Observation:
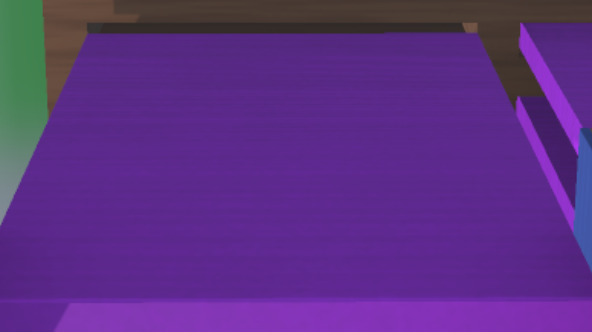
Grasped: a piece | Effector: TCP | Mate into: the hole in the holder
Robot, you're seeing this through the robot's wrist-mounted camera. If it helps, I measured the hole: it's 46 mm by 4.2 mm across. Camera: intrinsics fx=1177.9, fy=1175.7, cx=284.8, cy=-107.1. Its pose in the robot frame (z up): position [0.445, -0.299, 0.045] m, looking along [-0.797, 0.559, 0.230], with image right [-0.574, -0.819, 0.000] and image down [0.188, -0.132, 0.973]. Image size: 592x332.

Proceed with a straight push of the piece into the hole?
Yes. It's lined up and straight, so slide it straight in.
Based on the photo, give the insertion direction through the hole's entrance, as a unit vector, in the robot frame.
[-0.82, 0.57, 0.00]
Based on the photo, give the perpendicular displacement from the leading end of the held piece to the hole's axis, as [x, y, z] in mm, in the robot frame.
[0.0, 0.0, 0.0]
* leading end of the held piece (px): [282, 46]
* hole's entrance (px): [282, 40]
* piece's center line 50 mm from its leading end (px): [285, 283]
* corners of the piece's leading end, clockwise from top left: [87, 33], [477, 32], [476, 59], [88, 60]
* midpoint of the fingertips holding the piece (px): [285, 260]
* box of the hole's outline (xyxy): [87, 23, 477, 56]
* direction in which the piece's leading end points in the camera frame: [-0.01, -0.23, 0.97]
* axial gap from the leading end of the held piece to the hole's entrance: 2 mm
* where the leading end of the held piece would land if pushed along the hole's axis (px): [282, 39]
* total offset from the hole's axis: 0 mm
